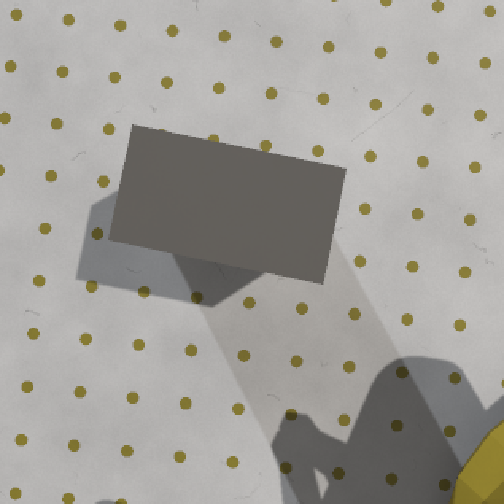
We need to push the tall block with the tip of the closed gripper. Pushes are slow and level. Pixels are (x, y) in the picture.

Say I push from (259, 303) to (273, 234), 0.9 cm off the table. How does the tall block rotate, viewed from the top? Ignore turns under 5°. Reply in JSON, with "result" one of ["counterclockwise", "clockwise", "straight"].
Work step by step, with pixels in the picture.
In the picture, it goes mostly up.
The center of mass is at (230, 206).
The push's line passes right of the center of mass.
Pushing up, right of the center of mass, turns it counterclockwise.
Answer: {"result": "counterclockwise"}
